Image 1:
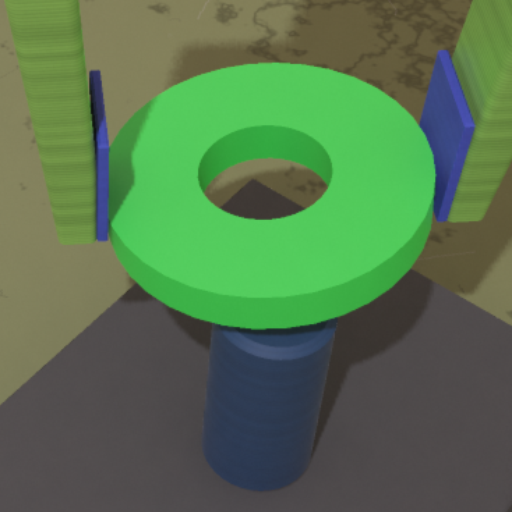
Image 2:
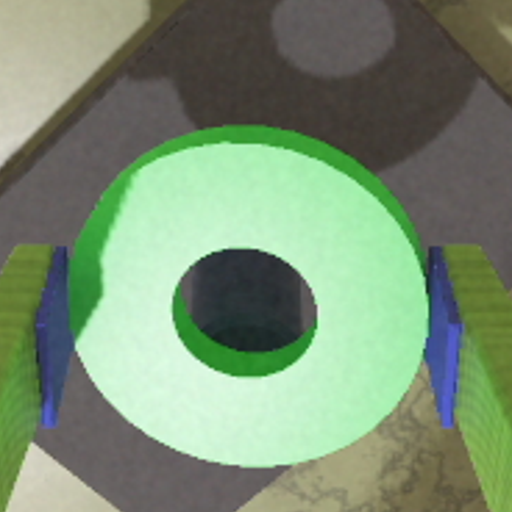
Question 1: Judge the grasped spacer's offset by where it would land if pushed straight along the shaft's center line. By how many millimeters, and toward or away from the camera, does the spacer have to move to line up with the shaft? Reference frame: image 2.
18 mm away from the camera.
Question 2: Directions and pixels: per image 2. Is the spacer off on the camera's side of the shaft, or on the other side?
the camera's side
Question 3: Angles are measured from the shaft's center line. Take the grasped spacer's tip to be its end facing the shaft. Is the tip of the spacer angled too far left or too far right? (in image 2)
Too far right
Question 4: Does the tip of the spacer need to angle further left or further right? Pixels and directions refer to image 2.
Further left
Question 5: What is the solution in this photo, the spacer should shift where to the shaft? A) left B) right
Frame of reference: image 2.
A
